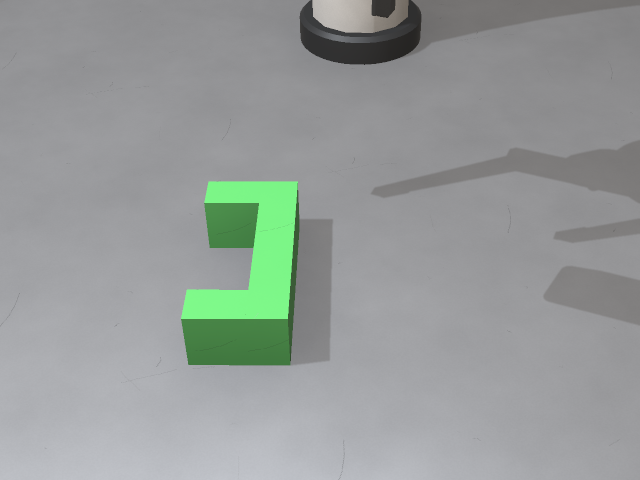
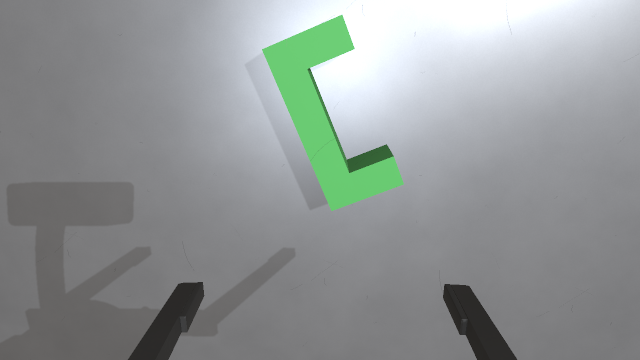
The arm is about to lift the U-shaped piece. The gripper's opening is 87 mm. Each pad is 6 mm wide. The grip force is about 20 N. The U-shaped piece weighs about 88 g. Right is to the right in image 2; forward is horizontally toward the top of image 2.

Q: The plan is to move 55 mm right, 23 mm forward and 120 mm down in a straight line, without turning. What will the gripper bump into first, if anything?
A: The U-shaped piece
